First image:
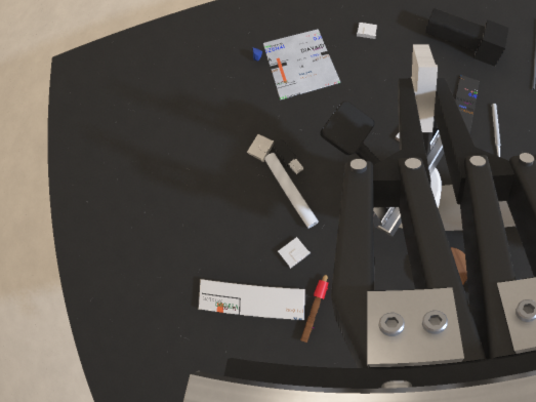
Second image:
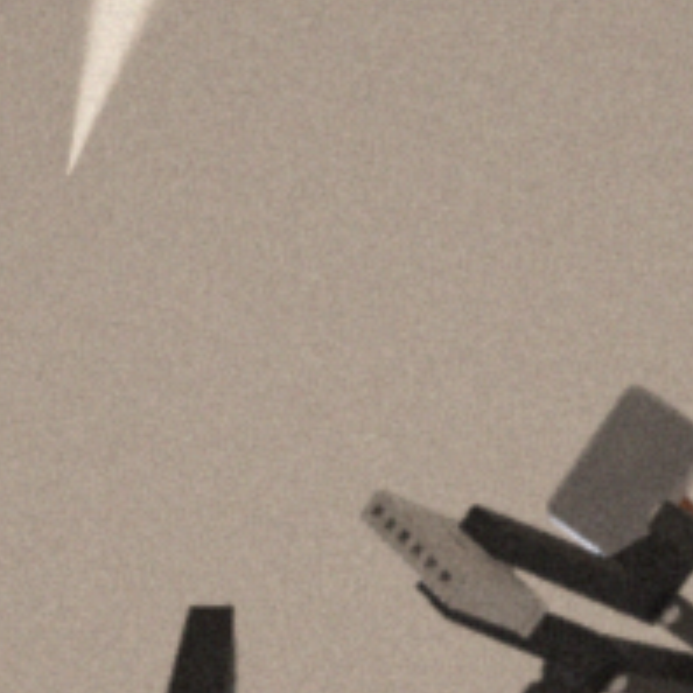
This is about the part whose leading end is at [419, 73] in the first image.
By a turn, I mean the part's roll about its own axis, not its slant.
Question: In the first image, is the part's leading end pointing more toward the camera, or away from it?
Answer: Away

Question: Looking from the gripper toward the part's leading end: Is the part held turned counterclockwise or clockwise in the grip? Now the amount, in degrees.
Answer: 0°
